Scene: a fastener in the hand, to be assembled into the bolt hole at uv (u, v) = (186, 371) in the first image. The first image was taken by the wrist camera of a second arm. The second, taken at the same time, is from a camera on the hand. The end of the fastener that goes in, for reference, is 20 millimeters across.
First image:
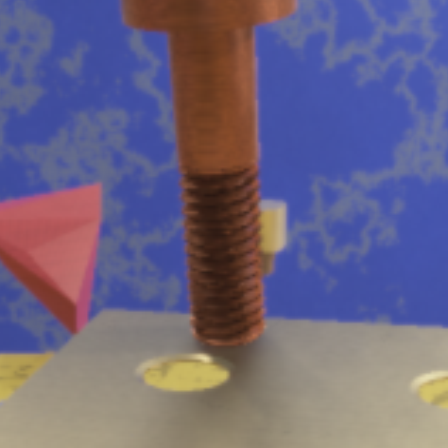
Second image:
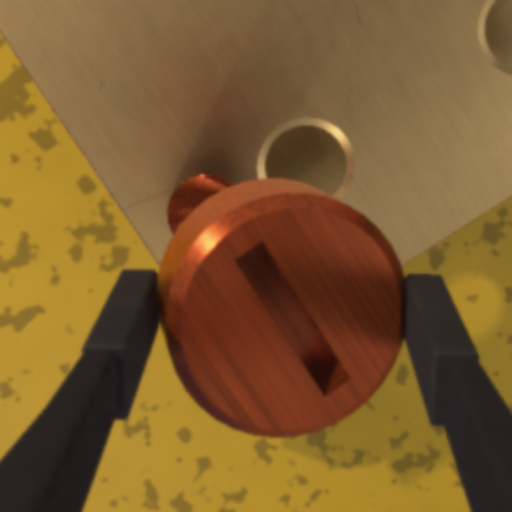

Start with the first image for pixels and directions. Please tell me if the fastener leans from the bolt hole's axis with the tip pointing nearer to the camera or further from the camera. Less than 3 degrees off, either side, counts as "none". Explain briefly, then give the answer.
If it were straight, the fastener would be seen about 72° from end-on
It's seen about 65° from end-on
Its tail end leans 72 - 65 = 7° nearer to the camera, so its tip points further from the camera
So: further

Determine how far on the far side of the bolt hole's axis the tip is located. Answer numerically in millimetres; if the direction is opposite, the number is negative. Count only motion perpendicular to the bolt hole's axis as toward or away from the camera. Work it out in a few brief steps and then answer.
The first image: tip at (228, 330), bolt hole at (186, 371)
The second image: tip at (205, 211), bolt hole at (306, 166)
Let g be the gap along the axis, d the offset away from the first image's camera, and s the offset to the right in the first image
s ≈ 10.9 mm
In the first image it looks 10.0 mm out along the axis: 0.94 g + 0.34 d - 0.01 s = 10.0
In the second image it looks -27.2 mm across the axis (right is positive): -0.98 d - 0.18 s = -27.2
Solving: g = 1.4 mm, d = 25.8 mm
So: 25.8

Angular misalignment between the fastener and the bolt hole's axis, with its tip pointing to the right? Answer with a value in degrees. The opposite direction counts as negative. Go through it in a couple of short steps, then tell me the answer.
Tip at (228, 330)
50 mm back along its center line: (216, 128)
If it were straight, that would be at (225, 122)
The difference has a component of 10.1 px to the left
At about 4.27 px/mm, that's 10.1 / 4.27 = 2.4 mm
Its tail end leans asin(2.4 / 50) = 3° that way, so its tip points to the right
So: 3
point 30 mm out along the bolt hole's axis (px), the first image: (181, 243)
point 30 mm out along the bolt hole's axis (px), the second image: (325, 192)
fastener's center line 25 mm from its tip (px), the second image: (221, 231)
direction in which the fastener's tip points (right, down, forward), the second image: [-0.23, -0.08, 0.97]
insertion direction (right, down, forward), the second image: [-0.11, -0.15, 0.98]
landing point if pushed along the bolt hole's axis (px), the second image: (205, 210)
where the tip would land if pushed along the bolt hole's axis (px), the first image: (228, 336)

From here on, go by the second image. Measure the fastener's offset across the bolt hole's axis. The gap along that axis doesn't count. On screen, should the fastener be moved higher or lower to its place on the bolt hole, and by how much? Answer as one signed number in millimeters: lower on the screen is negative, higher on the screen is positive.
+10.8 mm
